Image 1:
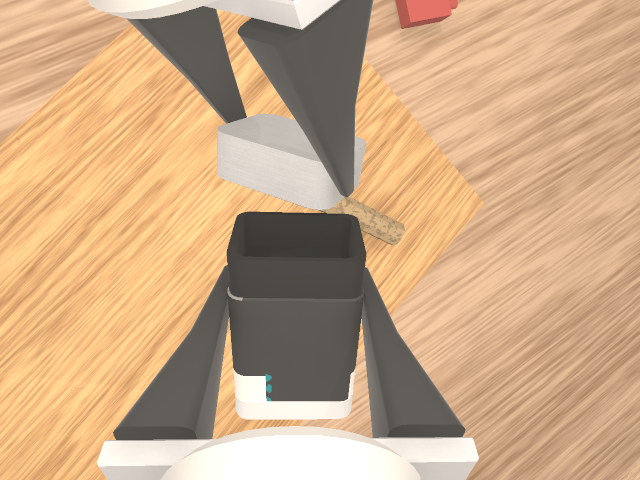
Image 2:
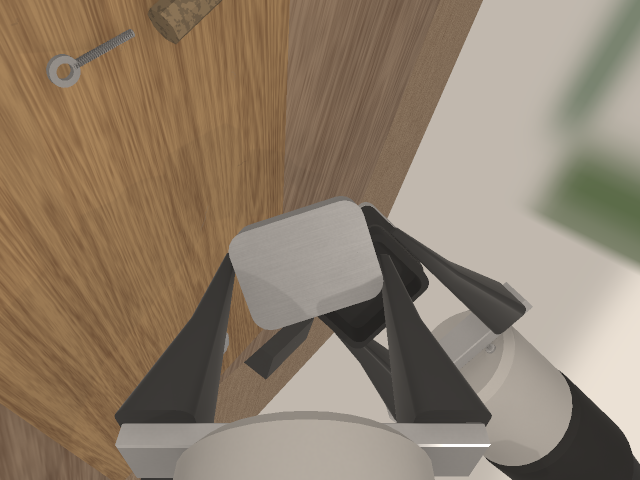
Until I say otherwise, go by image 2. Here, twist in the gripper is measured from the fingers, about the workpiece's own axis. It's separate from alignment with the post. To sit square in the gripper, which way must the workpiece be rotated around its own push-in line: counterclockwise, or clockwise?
It must be rotated clockwise, by 19 degrees.

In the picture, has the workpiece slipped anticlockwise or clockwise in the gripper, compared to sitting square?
anticlockwise

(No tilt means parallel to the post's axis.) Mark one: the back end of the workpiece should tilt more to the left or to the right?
left

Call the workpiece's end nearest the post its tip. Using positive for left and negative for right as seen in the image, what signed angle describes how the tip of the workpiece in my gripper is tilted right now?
3°

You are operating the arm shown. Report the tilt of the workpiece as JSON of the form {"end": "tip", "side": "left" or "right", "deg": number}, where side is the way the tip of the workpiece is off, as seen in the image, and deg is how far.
{"end": "tip", "side": "left", "deg": 3}

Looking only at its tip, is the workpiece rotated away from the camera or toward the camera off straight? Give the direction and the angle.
Away from the camera, 3°

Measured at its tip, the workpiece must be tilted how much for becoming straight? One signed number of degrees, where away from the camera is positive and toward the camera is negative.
-3°

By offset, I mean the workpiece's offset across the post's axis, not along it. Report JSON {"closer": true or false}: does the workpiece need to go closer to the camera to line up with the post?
{"closer": false}

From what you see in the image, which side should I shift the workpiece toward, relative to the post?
The right

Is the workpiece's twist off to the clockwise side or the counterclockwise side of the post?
clockwise
